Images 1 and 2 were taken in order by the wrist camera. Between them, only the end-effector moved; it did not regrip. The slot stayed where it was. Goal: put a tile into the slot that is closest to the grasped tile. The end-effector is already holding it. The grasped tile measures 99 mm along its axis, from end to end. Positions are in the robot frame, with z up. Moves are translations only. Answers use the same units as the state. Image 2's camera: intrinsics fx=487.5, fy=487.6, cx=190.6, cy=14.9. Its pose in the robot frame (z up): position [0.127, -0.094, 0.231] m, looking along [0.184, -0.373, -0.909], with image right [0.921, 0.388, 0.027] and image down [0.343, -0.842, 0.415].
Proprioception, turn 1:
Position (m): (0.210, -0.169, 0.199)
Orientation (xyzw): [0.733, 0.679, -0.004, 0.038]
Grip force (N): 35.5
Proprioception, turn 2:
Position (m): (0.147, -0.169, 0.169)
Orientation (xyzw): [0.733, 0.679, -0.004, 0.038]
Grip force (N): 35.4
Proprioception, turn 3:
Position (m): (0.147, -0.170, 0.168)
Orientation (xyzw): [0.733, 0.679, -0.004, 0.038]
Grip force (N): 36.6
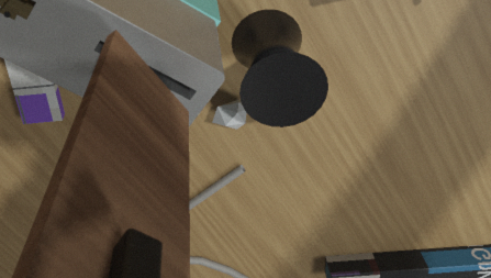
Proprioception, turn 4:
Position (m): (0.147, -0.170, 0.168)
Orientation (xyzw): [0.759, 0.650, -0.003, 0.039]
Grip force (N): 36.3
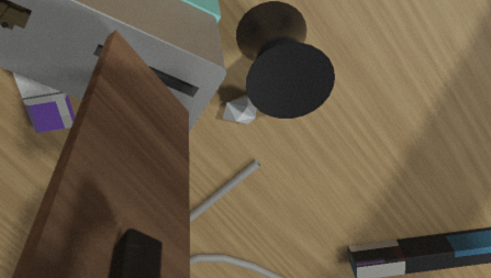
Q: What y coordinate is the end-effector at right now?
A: -0.170
